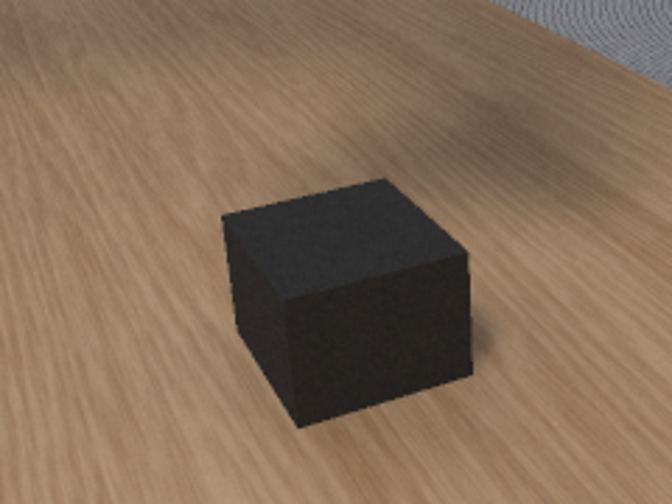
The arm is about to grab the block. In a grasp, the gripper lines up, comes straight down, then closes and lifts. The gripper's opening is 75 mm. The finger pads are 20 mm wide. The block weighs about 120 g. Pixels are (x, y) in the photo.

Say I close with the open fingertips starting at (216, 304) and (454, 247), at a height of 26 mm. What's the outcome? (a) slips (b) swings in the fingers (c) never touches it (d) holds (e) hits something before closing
d
